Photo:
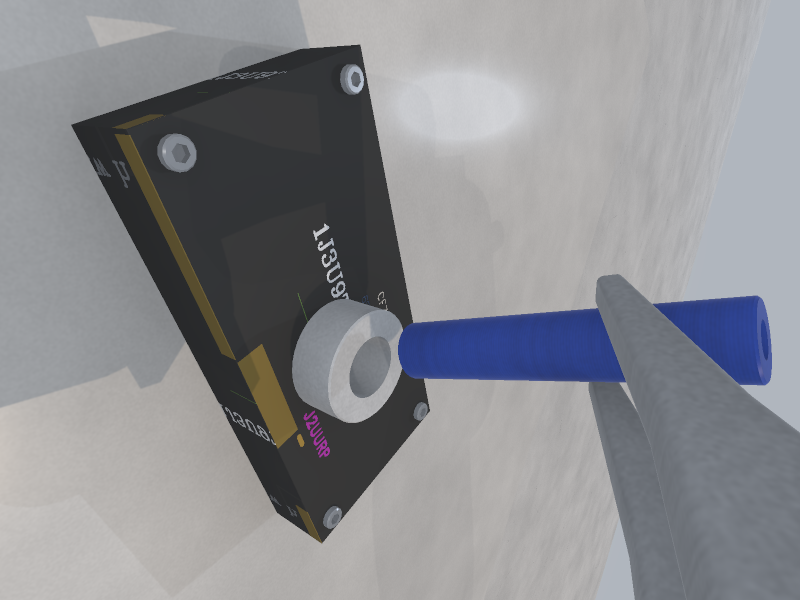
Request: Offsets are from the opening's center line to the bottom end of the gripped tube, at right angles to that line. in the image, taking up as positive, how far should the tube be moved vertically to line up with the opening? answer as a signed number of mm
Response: -7.1 mm
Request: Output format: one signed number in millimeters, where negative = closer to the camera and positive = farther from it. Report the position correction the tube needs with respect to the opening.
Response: -2.6
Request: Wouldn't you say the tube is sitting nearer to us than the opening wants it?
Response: No
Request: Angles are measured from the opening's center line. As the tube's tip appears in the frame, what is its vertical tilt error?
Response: Tip tilted down
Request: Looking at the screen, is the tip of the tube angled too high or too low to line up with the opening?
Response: Too low
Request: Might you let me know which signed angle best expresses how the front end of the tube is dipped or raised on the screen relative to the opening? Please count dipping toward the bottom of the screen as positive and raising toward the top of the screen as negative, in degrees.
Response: +14.8°
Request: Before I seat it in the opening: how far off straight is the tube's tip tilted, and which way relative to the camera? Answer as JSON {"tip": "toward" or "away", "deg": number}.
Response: {"tip": "away", "deg": 13.2}
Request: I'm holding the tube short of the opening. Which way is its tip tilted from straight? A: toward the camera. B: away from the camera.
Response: B
